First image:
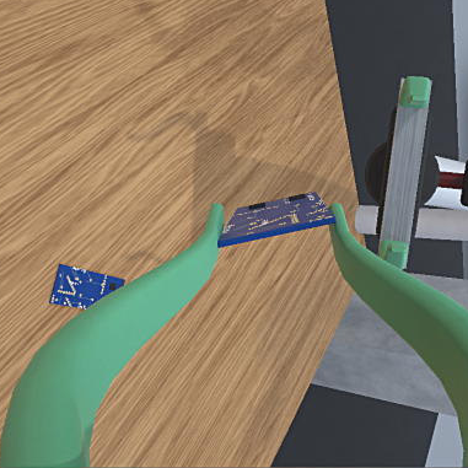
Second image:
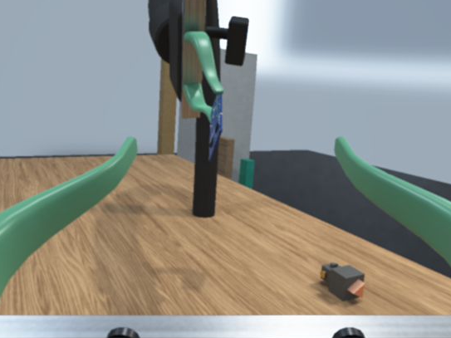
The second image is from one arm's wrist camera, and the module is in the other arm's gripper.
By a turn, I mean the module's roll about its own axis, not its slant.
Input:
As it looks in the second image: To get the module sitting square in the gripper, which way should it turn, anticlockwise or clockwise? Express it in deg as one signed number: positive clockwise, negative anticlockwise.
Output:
-12

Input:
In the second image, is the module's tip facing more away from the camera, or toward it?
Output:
Toward
